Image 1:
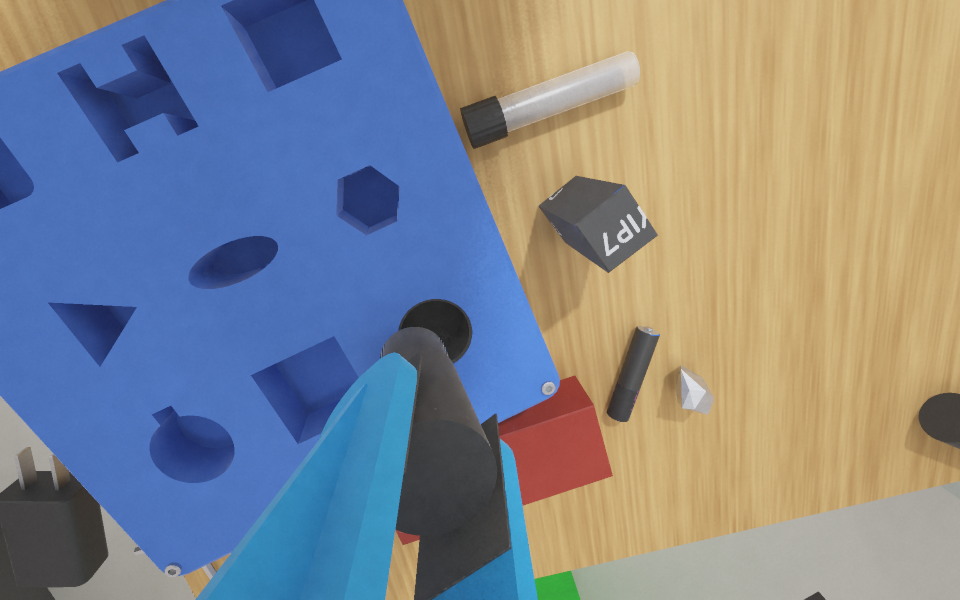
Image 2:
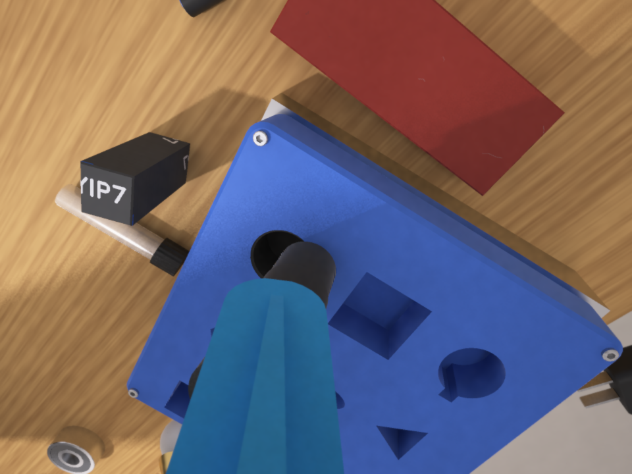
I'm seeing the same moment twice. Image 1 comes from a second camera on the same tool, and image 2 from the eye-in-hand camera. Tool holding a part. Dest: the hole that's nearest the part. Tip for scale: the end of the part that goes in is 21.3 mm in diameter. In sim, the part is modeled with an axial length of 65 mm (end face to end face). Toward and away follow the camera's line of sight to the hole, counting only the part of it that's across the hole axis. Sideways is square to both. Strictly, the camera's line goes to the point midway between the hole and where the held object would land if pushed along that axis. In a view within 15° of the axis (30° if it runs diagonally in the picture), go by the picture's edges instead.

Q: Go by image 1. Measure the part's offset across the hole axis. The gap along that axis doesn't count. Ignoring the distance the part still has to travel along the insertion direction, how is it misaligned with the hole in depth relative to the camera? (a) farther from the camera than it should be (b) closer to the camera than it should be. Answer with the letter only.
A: a
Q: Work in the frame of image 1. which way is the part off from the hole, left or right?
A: left
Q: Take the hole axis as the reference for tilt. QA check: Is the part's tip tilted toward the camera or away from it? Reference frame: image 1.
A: The tip is tilted 2° away from the camera.
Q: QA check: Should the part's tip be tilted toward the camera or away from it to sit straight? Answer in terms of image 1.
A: The tip should be tilted 2° toward the camera.
